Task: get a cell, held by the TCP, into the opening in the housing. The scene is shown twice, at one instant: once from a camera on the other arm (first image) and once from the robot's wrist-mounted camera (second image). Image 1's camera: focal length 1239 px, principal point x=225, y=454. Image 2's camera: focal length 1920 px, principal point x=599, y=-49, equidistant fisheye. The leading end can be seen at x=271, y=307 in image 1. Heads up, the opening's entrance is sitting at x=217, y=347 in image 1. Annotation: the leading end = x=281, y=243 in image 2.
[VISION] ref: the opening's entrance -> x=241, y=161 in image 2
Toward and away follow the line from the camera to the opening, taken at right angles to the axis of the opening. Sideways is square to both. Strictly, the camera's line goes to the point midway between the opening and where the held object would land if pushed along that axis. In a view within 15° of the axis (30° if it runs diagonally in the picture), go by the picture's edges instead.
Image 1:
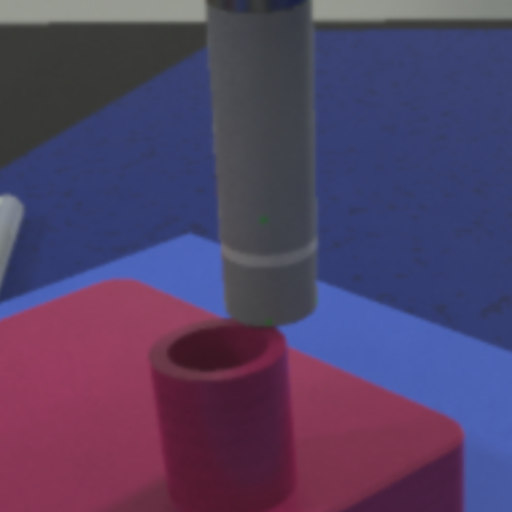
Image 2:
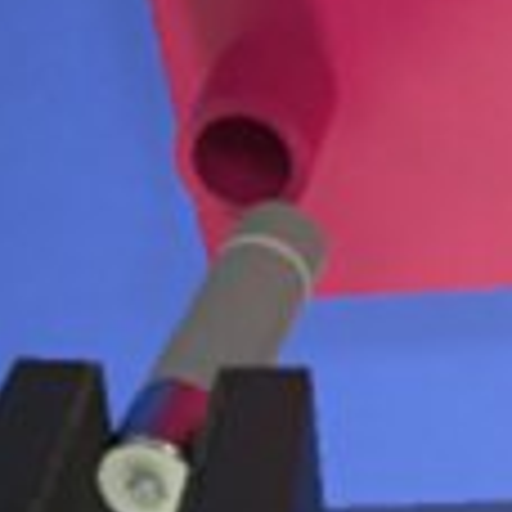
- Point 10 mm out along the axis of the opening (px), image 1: x=207, y=261
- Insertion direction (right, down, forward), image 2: [0.05, -0.37, 0.93]
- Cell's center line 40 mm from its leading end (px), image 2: x=163, y=462
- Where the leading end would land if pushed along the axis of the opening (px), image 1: x=271, y=311
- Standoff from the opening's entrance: 0.0005 m
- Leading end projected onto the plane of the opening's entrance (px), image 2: x=282, y=240
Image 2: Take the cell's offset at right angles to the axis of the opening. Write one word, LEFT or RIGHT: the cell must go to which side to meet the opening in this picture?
LEFT
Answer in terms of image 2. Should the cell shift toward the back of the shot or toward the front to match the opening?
Toward the front
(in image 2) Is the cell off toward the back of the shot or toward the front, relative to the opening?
Toward the back
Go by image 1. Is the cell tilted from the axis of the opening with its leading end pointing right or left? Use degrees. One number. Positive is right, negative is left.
-2
